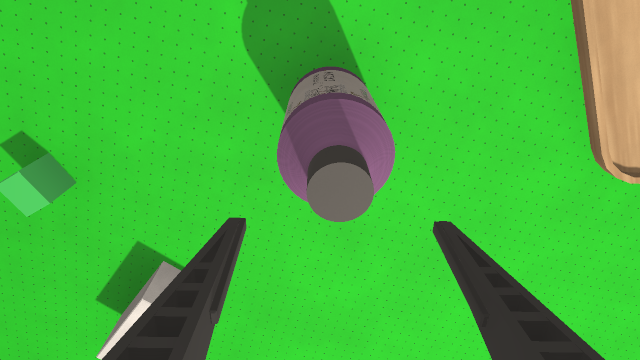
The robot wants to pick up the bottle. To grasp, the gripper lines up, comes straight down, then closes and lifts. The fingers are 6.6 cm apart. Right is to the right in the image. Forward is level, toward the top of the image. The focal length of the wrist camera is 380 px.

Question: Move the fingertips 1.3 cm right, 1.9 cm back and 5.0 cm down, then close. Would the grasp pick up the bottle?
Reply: No.

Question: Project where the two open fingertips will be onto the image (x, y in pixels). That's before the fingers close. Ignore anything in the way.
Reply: [293, 200] and [426, 202]
